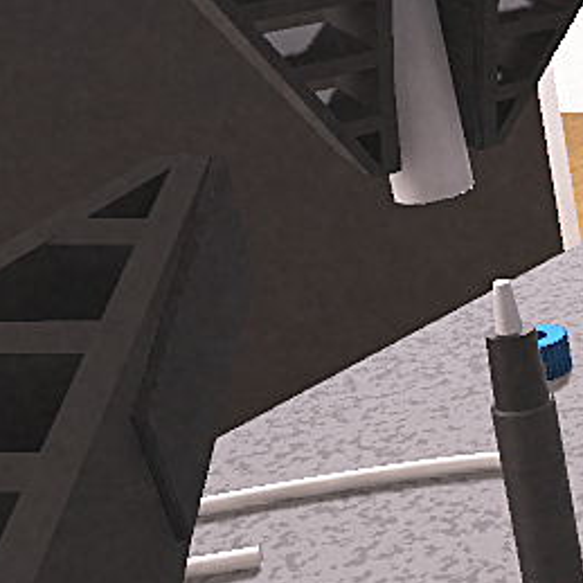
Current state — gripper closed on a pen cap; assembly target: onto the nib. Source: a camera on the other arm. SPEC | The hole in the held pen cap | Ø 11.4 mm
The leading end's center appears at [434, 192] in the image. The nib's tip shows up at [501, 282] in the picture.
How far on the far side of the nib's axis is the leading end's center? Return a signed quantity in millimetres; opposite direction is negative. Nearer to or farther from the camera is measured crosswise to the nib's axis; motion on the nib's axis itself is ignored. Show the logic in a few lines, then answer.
Leading end at [434, 192], nib at [501, 282]
Gap along the axis ≈ 15.5 mm
Pushed straight on, it lands at [450, 275]
Its miss has a component of 16.2 px away from the camera
Scale that way ≈ 1.57 px/mm
Offset = 16.2 / 1.57 = 10.3 mm
So: 10.3
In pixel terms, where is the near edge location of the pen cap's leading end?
[435, 201]
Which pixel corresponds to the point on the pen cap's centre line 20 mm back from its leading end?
[410, 82]
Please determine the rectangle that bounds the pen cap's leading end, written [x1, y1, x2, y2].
[395, 180, 473, 204]
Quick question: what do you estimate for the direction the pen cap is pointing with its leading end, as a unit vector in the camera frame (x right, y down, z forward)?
[0.19, 0.95, 0.25]
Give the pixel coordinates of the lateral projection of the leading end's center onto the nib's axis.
[485, 195]
